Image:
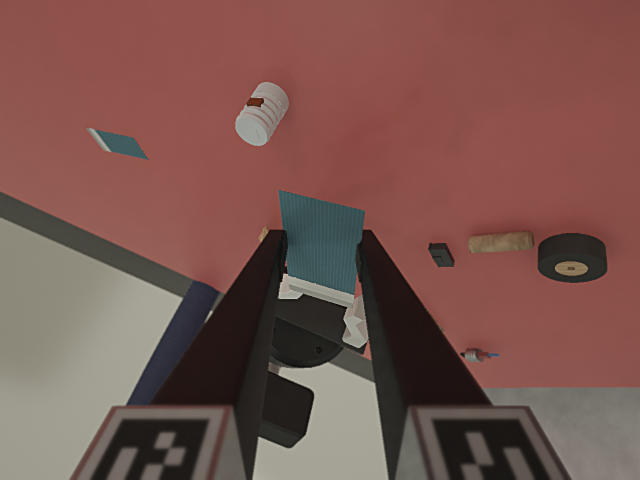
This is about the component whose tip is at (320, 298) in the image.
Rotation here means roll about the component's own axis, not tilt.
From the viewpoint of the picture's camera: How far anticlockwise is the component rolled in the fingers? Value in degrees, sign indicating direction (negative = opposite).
-20

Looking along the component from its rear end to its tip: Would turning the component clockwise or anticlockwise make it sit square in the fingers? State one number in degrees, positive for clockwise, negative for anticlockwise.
-20

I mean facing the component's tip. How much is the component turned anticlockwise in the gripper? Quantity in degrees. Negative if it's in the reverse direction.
20

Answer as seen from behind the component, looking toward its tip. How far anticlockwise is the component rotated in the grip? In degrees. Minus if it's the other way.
-20
